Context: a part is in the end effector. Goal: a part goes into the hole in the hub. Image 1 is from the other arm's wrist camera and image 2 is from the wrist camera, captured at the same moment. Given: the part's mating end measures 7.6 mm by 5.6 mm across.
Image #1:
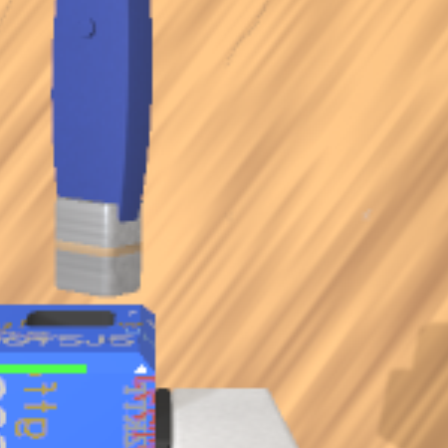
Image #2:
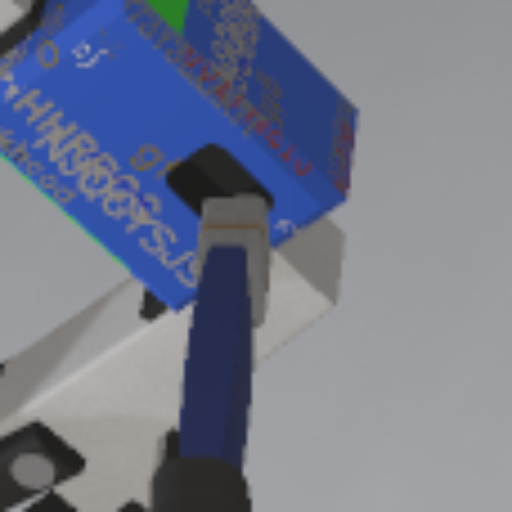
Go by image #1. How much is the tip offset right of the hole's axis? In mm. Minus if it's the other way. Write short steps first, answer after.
Tip at [97, 289], hole at [70, 318]
Gap along the axis ≈ 3.0 mm
Pushed straight in, it lands at [97, 318]
Its miss has a component of 27.1 px right
Scale that way ≈ 9.92 px/mm
Offset = 27.1 / 9.92 = 2.7 mm
Answer: 2.7

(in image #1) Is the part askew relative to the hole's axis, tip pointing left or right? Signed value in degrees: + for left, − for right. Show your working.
Tip at [97, 289]
20 mm back along its center line: [101, 90]
If it were straight, that would be at [96, 91]
The difference has a component of 4.8 px right
At about 10.11 px/mm, that's 4.8 / 10.11 = 0.5 mm
Its tail end leans asin(0.5 / 20) = 1° that way, so its tip points left
Answer: 1

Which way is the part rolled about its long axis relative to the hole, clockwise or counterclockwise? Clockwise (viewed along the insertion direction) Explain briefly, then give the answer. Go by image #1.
Across its tip, its midline runs from [69, 283] to [127, 294]
Matched to the hole, that would run from [59, 288] to [135, 290]
So it's rolled about 38° clockwise
Answer: clockwise

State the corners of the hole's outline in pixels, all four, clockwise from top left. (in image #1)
[30, 310], [114, 310], [112, 327], [24, 327]

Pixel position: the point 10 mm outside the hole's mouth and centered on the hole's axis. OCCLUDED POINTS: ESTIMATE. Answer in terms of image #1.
[69, 221]

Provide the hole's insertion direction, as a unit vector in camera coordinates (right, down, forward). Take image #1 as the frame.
[0.00, 0.99, 0.14]

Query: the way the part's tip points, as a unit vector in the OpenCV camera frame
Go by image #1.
[-0.02, 0.99, 0.11]

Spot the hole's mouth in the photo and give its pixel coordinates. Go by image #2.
[220, 190]

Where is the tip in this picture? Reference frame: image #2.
[238, 229]

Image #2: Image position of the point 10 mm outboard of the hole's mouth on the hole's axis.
[206, 258]

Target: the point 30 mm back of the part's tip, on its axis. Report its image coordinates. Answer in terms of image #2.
[209, 458]

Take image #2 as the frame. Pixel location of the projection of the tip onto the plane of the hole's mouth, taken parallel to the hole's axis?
[241, 209]

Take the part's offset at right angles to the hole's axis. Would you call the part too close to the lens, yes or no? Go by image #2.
No
